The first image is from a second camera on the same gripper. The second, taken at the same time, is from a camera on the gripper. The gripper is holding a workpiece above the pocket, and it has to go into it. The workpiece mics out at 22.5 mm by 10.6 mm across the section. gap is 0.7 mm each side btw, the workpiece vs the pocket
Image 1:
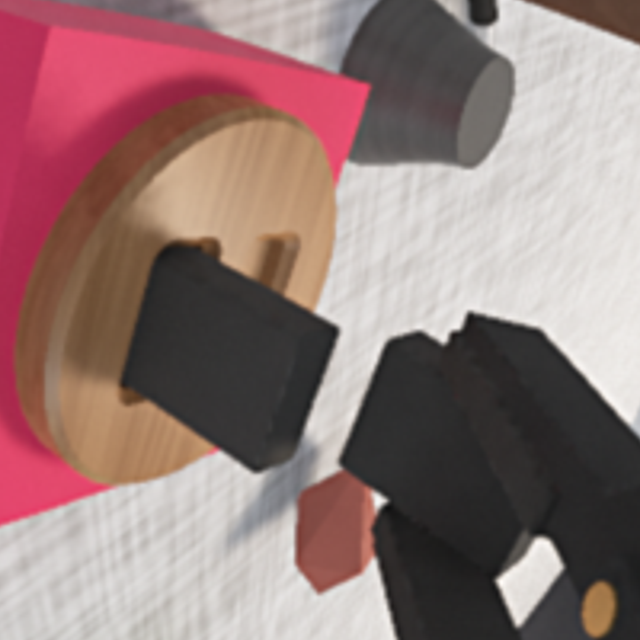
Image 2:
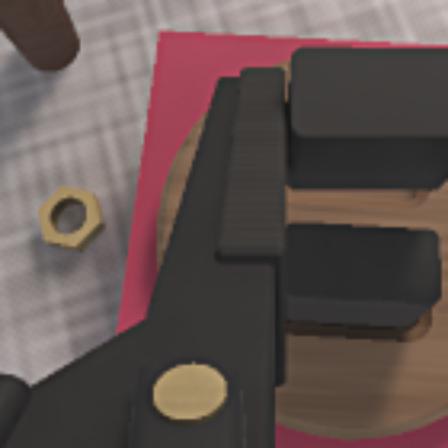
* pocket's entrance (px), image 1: (255, 308)
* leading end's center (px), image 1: (378, 397)
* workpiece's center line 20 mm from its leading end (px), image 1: (485, 470)
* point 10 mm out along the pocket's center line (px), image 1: (300, 333)
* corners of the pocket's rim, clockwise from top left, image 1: (255, 245), (296, 242), (256, 364), (214, 374)
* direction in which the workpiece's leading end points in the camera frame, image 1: [-0.66, -0.49, 0.57]
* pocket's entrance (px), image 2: (352, 162)
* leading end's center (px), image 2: (362, 154)
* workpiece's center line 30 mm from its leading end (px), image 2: (392, 92)
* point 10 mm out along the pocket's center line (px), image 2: (357, 145)
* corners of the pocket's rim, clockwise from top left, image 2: (289, 127), (418, 134), (419, 199), (285, 191)
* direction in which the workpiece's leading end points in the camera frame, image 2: [-0.02, 0.37, 0.93]
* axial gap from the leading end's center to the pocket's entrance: 30 mm
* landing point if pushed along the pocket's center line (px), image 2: (348, 205)
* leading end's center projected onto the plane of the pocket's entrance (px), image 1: (228, 309)

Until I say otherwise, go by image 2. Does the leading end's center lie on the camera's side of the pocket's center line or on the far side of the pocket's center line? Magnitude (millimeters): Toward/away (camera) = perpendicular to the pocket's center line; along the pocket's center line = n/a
camera's side, 8 mm

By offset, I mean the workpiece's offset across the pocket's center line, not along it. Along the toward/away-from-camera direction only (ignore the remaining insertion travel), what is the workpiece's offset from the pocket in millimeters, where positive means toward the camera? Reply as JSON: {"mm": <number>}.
{"mm": 8}

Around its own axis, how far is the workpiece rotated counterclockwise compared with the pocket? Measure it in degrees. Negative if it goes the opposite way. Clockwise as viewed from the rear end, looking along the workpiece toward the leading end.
3.3

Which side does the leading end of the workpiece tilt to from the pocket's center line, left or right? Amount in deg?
left, 2.5°

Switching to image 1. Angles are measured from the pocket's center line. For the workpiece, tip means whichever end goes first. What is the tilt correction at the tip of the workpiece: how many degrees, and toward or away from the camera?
3.0° toward the camera
